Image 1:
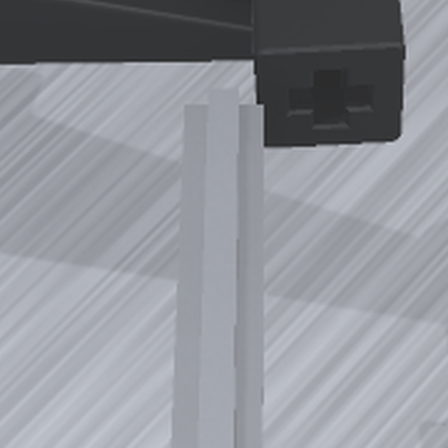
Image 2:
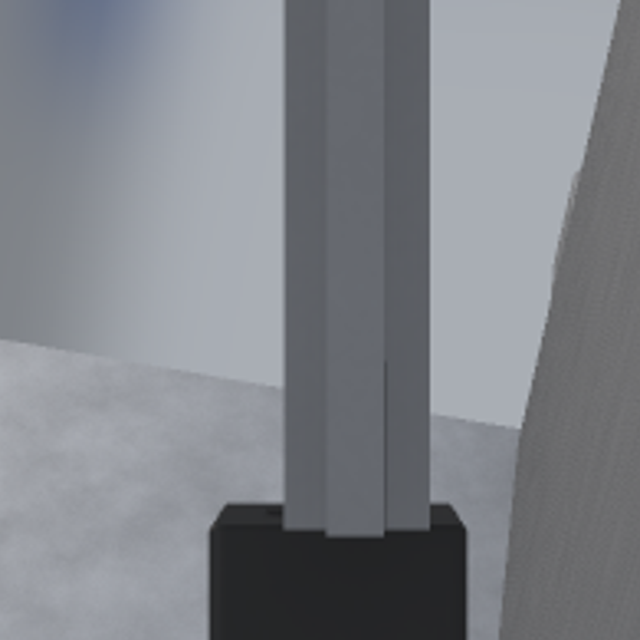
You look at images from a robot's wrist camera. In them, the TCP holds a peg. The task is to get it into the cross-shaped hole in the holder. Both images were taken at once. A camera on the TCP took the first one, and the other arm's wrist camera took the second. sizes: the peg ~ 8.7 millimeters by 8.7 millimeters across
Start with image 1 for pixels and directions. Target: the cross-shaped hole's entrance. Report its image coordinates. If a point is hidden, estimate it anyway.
(329, 99)

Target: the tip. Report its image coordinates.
(224, 115)

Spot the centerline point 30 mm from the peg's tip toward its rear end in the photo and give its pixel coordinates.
(219, 341)

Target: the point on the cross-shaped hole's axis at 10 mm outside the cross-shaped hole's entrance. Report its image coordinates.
(335, 170)

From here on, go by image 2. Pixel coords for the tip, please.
(357, 526)

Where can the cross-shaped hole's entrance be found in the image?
(338, 513)

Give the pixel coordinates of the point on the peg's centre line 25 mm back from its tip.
(357, 111)

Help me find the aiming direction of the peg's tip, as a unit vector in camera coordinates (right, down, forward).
[0.00, 1.00, 0.00]

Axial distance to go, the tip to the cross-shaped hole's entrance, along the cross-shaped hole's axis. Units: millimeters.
0.3 mm

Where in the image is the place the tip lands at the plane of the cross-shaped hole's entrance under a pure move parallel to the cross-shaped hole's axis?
(357, 531)

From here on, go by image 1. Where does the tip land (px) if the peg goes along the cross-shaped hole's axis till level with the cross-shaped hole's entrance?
(224, 112)

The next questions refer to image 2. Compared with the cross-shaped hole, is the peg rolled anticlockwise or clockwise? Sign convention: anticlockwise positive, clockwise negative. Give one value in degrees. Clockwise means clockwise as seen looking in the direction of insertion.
-2.4

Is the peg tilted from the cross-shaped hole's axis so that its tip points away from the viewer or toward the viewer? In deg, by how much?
away, 2.1 degrees

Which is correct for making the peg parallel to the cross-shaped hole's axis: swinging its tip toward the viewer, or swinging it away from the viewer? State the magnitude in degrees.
toward, 2.1 degrees

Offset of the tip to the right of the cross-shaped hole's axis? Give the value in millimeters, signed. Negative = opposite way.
1.2

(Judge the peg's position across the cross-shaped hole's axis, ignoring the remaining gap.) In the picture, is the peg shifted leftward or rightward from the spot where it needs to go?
It's shifted rightward.

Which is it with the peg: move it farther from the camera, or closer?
Move it farther from the camera, 11.7 mm.

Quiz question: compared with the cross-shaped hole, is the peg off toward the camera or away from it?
Toward it

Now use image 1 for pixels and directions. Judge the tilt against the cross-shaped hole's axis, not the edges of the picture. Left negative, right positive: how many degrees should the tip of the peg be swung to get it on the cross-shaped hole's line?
-2.1°

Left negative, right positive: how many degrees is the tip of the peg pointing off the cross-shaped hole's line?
2.1°

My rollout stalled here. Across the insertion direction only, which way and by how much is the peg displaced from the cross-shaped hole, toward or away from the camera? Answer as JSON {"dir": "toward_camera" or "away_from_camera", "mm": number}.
{"dir": "away_from_camera", "mm": 1.2}
